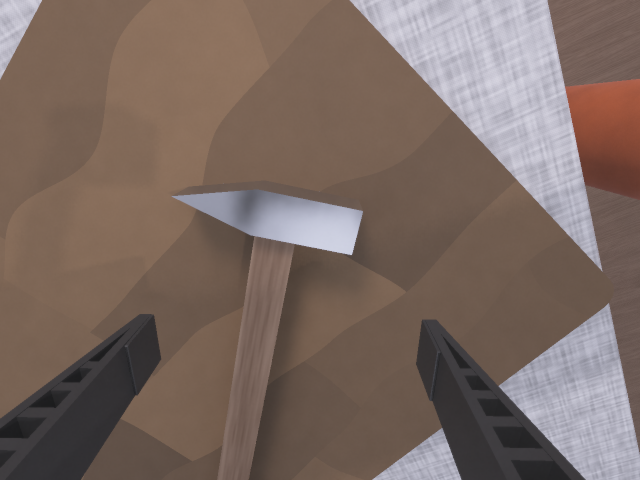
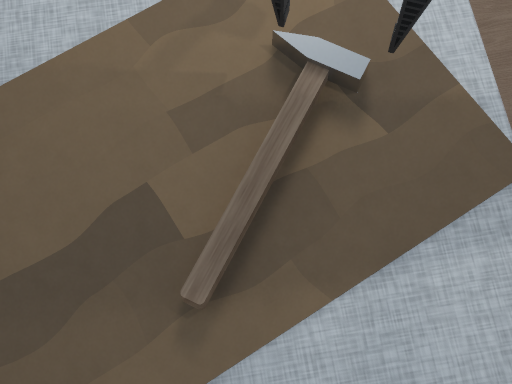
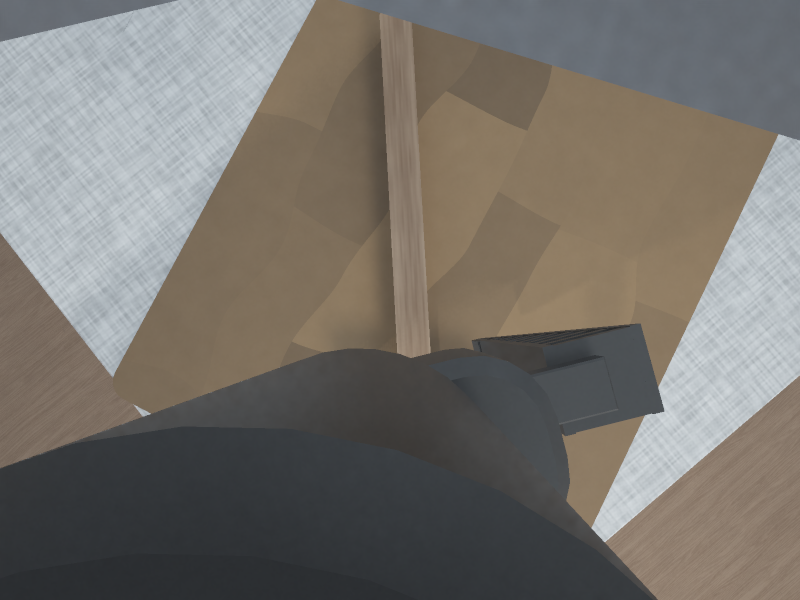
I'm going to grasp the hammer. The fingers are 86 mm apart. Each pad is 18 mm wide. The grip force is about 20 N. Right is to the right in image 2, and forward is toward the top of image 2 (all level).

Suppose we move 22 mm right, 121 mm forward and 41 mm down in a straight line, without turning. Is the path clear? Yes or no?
Yes
